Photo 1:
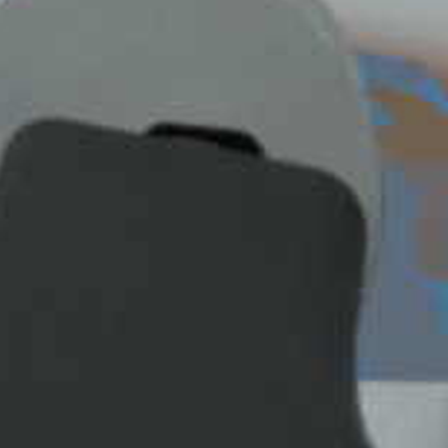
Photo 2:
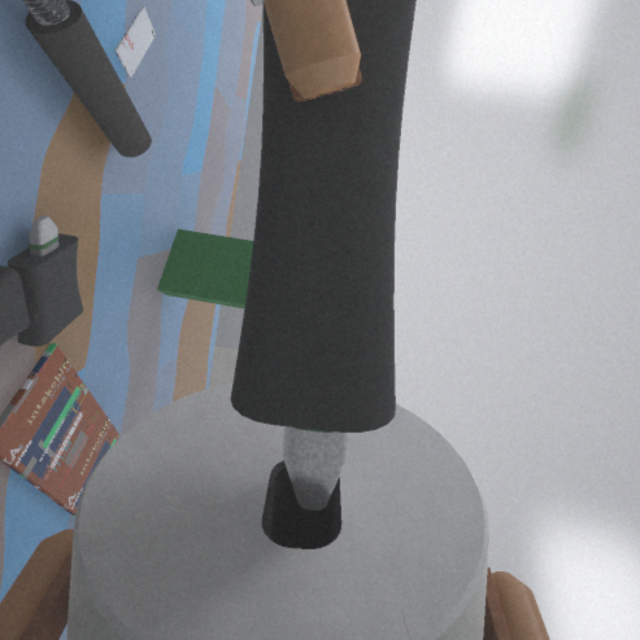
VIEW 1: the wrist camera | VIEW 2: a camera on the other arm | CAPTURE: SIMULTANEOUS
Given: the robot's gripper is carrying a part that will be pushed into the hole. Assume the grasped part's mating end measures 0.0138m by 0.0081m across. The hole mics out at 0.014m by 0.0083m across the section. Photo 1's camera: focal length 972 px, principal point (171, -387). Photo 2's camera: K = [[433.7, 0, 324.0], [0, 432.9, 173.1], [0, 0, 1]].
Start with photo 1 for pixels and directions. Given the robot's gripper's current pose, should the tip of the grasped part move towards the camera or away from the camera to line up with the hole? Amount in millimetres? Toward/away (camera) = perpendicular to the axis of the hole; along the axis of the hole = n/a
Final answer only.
away, 1.2 mm
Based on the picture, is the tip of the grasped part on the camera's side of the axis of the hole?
yes
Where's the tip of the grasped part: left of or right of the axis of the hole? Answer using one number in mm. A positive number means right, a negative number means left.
-0.9
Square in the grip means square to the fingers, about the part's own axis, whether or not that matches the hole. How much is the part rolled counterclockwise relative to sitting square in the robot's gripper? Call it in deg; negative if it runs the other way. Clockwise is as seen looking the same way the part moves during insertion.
-5.1
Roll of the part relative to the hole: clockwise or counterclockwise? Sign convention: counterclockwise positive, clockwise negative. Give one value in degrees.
-4.2
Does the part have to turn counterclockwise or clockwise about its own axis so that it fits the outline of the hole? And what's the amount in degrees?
counterclockwise, 4.2°
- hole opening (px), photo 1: (200, 170)
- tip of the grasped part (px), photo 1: (193, 158)
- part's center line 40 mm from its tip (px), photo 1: (136, 383)
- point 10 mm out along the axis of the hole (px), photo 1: (193, 211)
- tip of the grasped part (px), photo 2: (313, 492)
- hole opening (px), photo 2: (303, 497)
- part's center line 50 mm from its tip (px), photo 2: (337, 111)
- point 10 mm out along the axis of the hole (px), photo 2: (308, 419)
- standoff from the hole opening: 0.2 mm
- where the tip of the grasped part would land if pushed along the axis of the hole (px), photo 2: (313, 493)
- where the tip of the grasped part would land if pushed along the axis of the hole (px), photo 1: (193, 157)
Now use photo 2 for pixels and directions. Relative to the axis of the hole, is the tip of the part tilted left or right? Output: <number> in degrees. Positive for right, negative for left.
0.0
